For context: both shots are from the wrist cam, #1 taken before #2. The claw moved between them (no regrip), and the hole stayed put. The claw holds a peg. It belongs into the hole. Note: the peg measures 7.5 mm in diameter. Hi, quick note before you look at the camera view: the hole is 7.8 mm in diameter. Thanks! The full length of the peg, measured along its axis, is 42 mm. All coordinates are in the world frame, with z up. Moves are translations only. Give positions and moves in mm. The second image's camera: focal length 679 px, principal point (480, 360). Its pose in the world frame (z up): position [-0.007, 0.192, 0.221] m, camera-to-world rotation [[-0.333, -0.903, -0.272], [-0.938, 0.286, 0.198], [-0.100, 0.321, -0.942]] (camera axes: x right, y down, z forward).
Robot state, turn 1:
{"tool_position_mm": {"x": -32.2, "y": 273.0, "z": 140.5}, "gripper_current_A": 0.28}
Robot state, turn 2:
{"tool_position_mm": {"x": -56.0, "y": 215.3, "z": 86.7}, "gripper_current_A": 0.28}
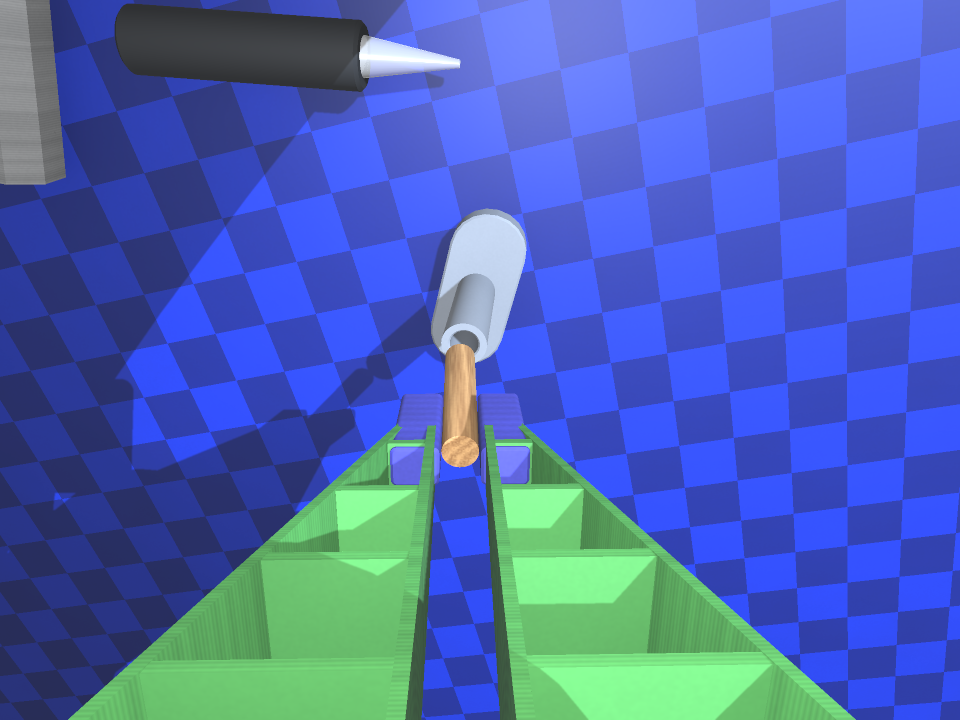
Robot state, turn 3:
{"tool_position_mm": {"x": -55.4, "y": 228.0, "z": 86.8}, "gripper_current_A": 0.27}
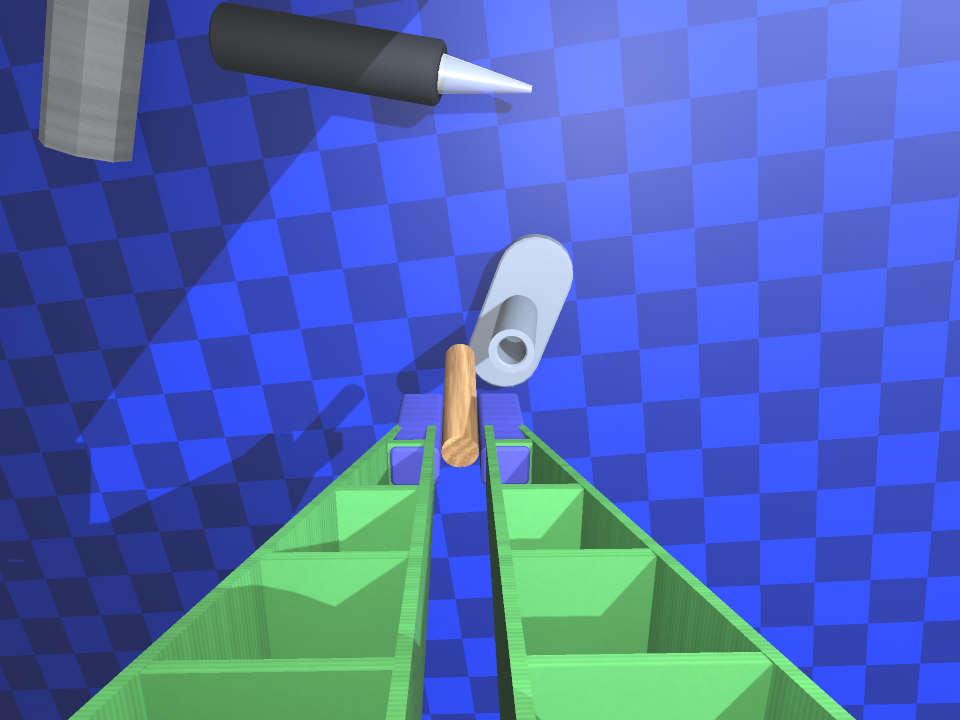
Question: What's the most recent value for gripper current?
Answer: 0.27 A
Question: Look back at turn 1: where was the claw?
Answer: {"x": -32.2, "y": 273.0, "z": 140.5}
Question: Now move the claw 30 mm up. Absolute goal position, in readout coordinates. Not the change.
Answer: {"x": -55.4, "y": 228.0, "z": 116.8}
